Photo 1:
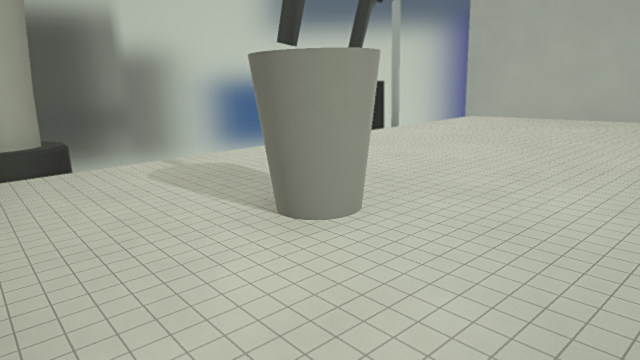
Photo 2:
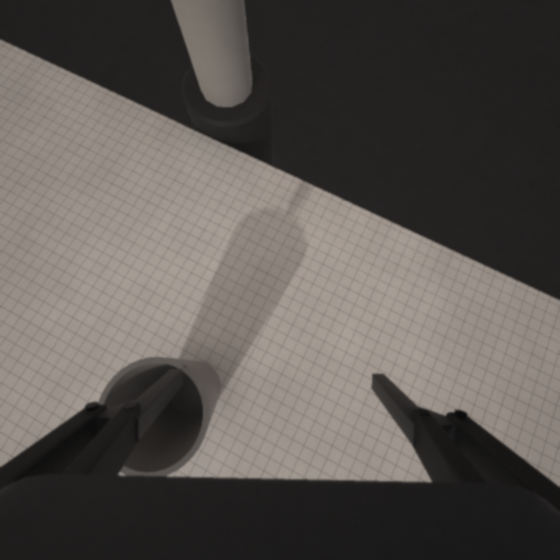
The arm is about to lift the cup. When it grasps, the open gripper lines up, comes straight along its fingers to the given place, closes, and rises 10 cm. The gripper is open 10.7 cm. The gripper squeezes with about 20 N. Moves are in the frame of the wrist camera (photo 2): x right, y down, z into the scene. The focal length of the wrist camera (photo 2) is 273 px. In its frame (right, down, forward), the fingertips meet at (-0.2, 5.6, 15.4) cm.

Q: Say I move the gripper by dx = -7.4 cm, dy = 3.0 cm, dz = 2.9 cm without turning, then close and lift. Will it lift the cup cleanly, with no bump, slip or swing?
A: Yes.

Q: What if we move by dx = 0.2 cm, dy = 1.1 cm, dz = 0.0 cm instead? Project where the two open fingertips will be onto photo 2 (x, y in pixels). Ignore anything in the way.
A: (186, 396) and (375, 400)

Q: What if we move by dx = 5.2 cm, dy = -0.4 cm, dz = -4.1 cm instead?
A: (273, 402) and (531, 407)
